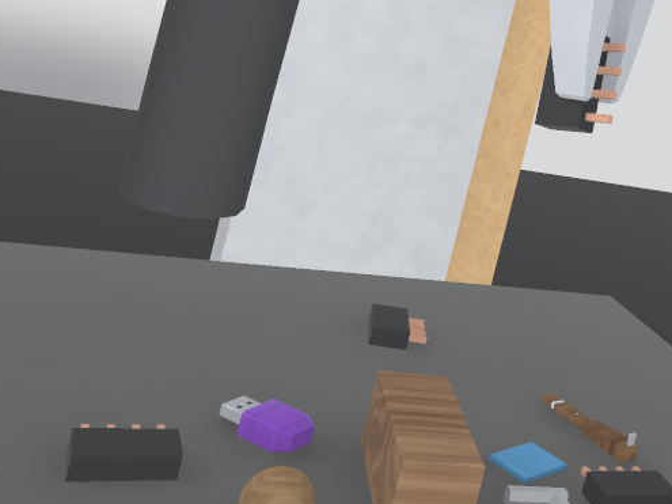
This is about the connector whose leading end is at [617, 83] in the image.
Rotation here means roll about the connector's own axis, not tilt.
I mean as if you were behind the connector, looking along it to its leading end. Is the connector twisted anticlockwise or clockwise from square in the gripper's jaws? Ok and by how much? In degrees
9.8 deg anticlockwise
